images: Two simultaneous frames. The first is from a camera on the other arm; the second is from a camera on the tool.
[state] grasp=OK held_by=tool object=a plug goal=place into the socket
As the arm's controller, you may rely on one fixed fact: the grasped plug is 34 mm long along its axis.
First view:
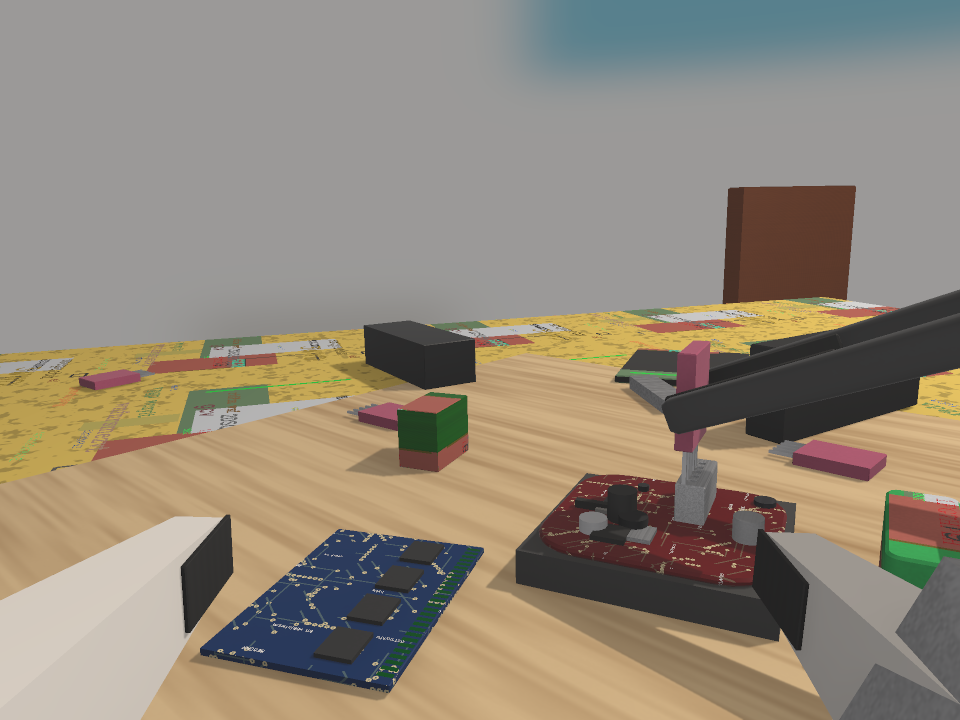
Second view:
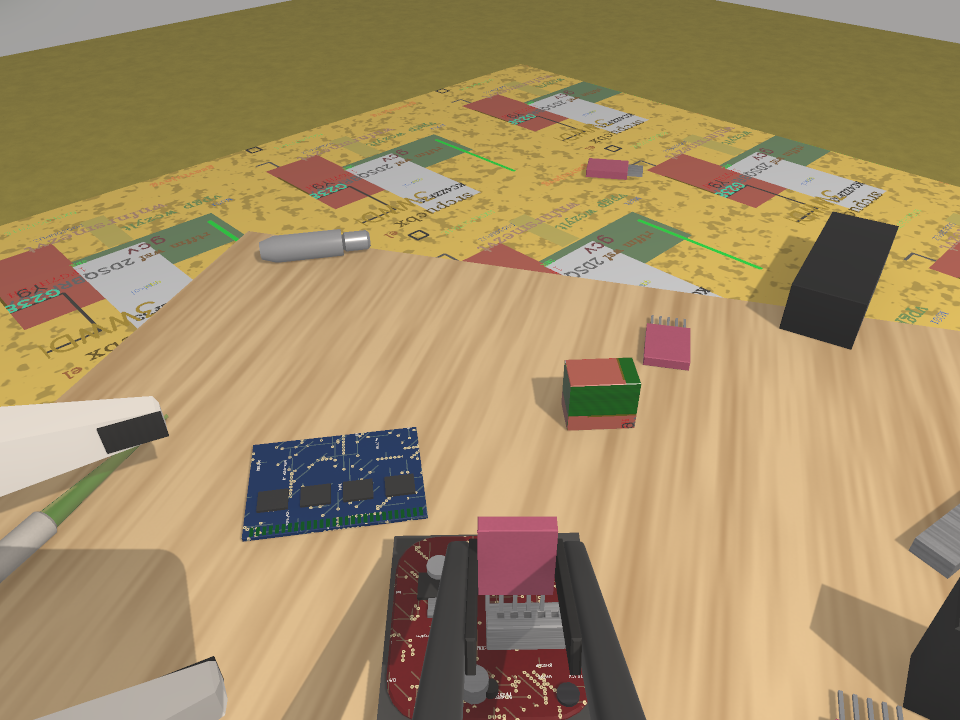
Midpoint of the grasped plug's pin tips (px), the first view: (689, 474)
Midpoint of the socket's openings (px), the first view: (697, 471)
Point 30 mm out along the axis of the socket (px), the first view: (702, 360)
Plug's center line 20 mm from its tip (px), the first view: (692, 400)
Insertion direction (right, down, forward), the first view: [0.02, 0.98, 0.21]
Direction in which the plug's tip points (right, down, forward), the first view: [0.02, 0.98, 0.21]
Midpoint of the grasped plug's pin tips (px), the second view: (514, 609)
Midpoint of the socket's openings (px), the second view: (527, 614)
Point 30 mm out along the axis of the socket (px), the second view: (531, 539)
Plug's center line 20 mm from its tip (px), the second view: (516, 560)
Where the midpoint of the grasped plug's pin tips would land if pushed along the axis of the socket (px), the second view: (514, 609)
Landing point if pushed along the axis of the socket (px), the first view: (689, 475)
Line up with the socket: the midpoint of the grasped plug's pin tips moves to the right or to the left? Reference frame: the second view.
Right
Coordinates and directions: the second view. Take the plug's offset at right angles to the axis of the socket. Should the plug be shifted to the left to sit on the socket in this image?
No
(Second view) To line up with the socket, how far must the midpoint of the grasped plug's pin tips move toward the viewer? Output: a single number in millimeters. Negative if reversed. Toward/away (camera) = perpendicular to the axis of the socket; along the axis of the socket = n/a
1
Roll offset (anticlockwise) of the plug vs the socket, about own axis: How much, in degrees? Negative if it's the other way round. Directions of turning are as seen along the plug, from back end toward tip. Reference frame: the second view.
-1
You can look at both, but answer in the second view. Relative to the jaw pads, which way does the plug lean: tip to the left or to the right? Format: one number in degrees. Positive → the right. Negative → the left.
0
